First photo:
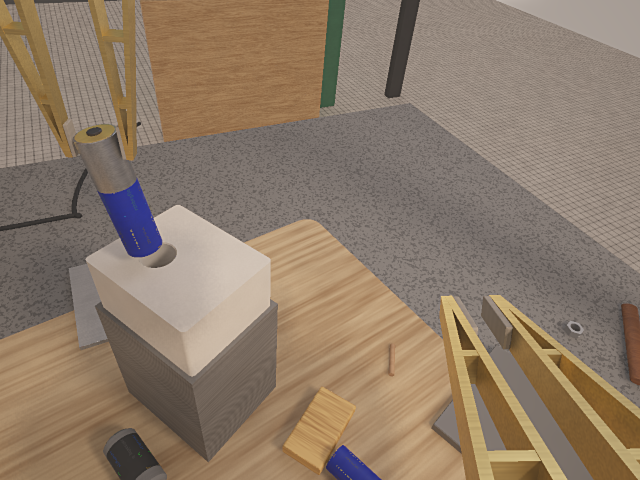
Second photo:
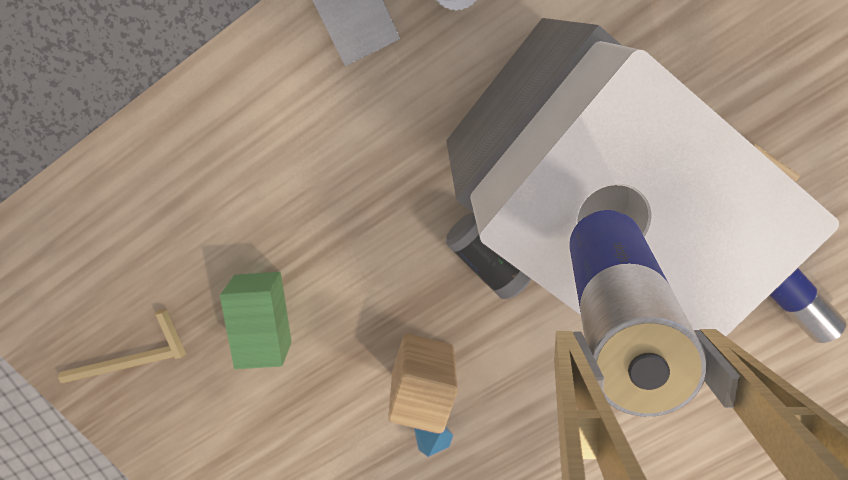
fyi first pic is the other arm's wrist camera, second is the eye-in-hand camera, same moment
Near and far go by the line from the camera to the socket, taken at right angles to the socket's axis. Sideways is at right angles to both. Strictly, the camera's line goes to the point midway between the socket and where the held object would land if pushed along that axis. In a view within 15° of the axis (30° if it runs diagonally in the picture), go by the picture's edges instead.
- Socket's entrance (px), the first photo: x=157, y=254
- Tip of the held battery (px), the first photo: x=144, y=246
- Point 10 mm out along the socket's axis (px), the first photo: x=154, y=240
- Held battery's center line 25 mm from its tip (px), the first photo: x=127, y=207
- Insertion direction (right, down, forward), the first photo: [-0.09, 0.75, 0.66]
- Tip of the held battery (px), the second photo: x=605, y=243
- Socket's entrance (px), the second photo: x=613, y=220
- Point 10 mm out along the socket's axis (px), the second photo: x=624, y=232
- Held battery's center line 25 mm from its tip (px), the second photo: x=617, y=279
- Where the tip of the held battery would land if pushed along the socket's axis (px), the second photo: x=596, y=231
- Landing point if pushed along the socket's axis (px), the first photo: x=148, y=258
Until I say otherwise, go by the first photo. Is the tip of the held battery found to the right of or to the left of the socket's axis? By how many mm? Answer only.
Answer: 5.2 mm left
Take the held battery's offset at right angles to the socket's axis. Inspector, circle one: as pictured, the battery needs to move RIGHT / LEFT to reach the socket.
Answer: Right
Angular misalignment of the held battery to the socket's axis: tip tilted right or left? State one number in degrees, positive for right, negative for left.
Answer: +8
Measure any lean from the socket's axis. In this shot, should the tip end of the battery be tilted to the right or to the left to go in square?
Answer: It should be tilted to the left.
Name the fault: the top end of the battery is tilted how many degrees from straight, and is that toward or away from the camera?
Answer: 5 degrees away from the camera
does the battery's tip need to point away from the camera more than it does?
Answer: yes
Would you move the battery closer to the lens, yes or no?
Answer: No
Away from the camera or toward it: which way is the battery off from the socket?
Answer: toward
